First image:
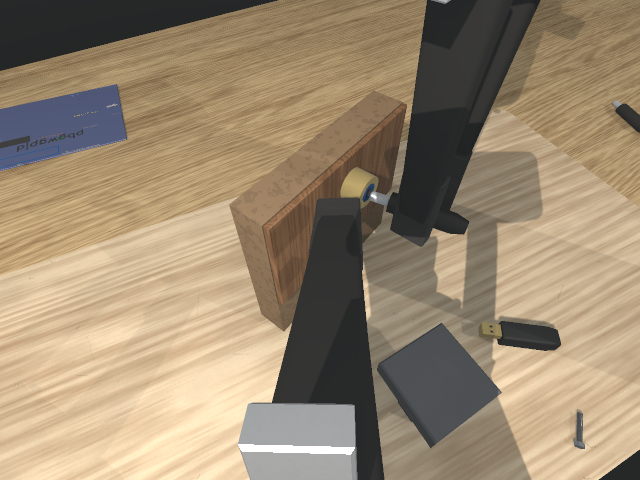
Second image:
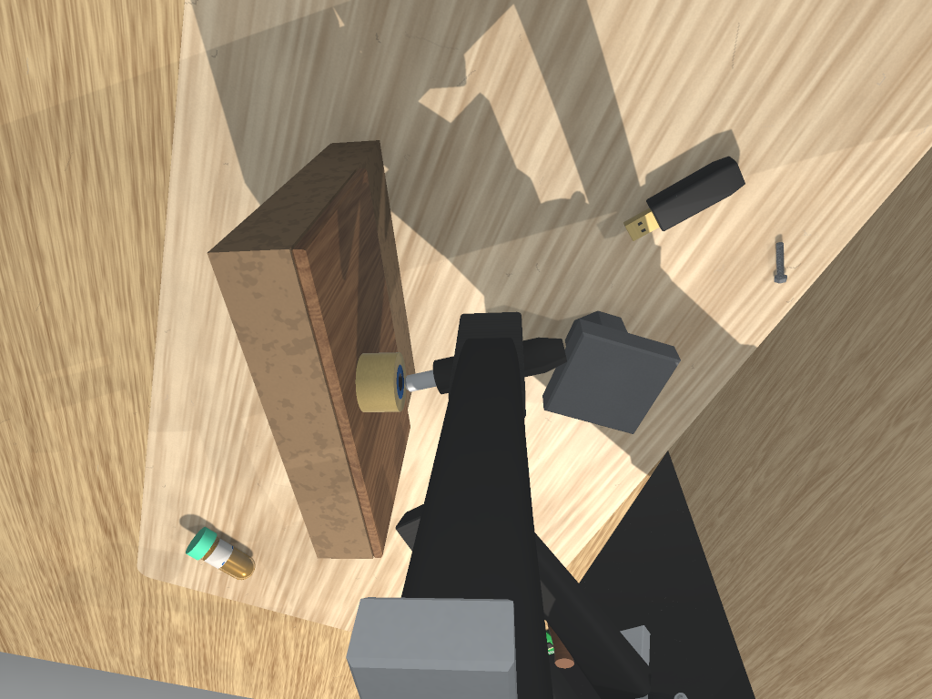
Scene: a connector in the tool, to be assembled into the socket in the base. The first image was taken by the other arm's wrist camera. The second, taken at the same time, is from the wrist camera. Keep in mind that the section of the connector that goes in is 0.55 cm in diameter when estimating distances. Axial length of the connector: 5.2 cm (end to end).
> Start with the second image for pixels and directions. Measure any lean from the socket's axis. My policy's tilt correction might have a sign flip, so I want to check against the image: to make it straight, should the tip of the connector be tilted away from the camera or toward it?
The tip should be tilted toward the camera.
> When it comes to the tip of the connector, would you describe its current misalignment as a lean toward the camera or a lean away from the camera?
Away
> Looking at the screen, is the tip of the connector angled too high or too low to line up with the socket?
Too low
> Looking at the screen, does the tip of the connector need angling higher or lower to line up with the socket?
Higher
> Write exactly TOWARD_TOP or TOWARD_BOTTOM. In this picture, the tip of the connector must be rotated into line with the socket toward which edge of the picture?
TOWARD_TOP
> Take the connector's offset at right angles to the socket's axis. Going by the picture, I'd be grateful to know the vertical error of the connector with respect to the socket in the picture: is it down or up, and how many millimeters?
Down, 0.8 mm
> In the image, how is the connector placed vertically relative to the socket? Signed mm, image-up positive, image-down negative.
-0.8 mm
